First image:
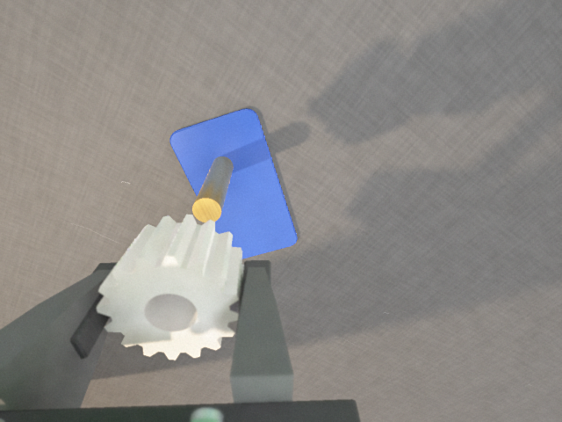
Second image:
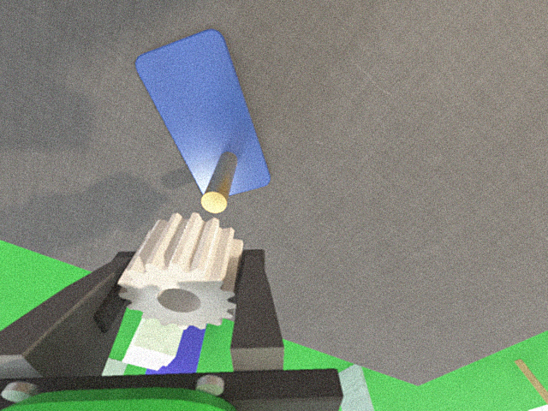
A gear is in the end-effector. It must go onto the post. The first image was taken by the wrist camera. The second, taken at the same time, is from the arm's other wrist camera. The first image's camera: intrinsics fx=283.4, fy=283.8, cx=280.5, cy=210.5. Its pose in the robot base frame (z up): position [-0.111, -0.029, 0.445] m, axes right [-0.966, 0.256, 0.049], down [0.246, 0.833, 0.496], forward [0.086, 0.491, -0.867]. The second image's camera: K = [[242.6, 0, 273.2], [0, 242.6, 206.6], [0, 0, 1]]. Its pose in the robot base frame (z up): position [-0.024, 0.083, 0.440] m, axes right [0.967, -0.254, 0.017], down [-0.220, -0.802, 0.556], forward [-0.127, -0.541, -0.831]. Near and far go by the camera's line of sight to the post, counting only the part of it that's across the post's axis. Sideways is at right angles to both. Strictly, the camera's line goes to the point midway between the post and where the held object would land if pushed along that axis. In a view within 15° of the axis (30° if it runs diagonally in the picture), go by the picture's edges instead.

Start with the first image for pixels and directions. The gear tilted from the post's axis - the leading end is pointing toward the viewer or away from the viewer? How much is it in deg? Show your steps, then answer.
If it were straight, the gear would be seen about 42° from end-on
It's seen about 38° from end-on
Its tail end leans 42 - 38 = 4° toward the viewer, so its leading end points away from the viewer
Answer: 4° away
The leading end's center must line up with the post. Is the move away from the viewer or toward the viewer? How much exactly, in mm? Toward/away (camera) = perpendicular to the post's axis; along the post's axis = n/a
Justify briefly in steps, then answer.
The first image: leading end at (188, 263), post at (207, 210)
The second image: leading end at (197, 249), post at (214, 202)
Let g be the gap along the axis, d the offset away from the first image's camera, and s the offset to the right in the first image
s ≈ 0.2 mm
In the first image it looks 18.7 mm out along the axis: 0.52 g + 0.85 d = 18.7
In the second image it looks 19.5 mm out along the axis: 0.57 g - 0.82 d - 0.01 s = 19.5
Solving: g = 35.0 mm, d = 0.6 mm
Answer: 0.6 mm toward
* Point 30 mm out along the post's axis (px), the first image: (191, 253)
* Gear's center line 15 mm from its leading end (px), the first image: (177, 294)
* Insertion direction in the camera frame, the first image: [-0.05, -0.50, 0.87]
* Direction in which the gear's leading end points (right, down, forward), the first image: [-0.08, -0.44, 0.89]
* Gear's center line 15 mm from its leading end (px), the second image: (186, 281)
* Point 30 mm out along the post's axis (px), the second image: (200, 242)
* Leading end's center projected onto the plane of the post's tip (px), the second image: (213, 201)
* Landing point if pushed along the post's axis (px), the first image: (207, 211)
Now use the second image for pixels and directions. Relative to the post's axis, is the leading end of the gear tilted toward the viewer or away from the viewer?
Toward
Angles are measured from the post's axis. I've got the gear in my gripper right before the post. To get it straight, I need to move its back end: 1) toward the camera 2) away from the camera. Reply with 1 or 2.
1
